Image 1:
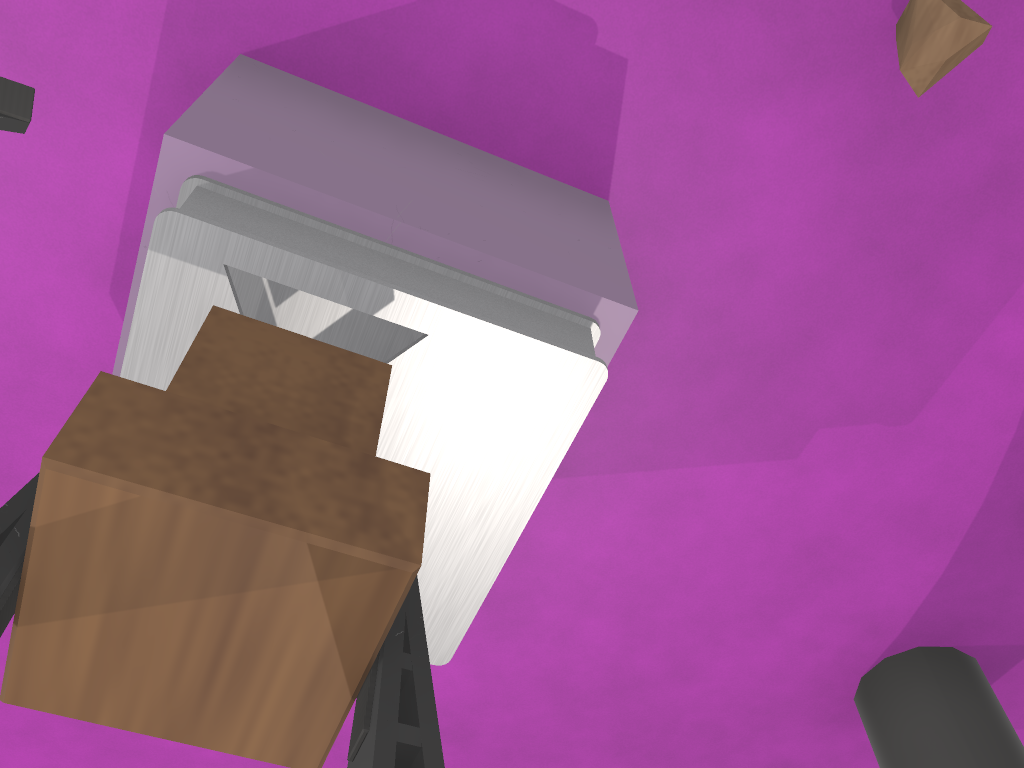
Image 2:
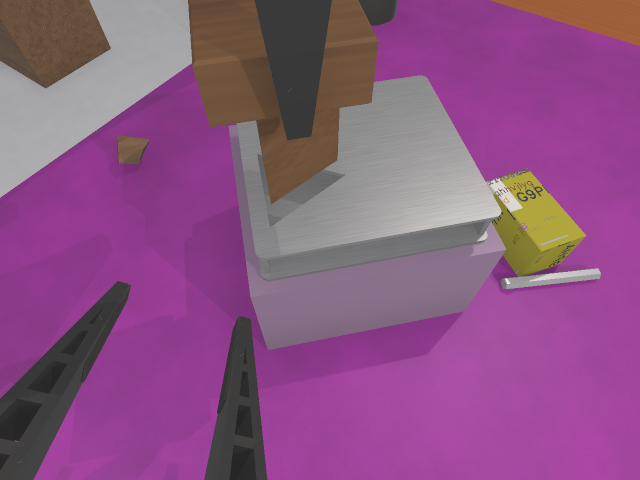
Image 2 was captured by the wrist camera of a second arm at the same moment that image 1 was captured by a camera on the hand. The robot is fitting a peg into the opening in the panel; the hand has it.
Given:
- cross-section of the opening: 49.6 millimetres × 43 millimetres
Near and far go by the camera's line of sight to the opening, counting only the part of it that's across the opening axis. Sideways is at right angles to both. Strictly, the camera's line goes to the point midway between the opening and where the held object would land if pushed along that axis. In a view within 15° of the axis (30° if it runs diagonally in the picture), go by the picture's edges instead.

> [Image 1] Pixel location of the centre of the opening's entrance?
(311, 349)
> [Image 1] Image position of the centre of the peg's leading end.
(291, 375)
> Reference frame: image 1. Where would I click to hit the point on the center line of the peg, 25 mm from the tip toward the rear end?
(268, 440)
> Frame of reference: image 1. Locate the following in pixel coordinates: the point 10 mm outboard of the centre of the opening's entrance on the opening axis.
(304, 371)
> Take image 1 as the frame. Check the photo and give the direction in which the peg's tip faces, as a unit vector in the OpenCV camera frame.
[-0.02, -0.54, 0.84]
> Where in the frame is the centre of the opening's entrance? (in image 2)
(290, 183)
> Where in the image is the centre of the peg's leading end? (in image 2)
(289, 168)
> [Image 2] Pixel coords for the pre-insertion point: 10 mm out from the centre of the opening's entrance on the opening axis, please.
(289, 170)
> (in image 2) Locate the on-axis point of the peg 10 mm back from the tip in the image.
(288, 153)
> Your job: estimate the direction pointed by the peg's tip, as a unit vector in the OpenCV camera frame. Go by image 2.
[0.02, 0.54, 0.84]
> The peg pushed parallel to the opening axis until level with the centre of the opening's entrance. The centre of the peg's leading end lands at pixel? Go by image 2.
(291, 187)
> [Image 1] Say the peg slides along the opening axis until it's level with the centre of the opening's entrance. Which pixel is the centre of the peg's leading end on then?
(301, 345)
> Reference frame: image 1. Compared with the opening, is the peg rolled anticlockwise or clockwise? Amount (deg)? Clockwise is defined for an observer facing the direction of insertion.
0 degrees
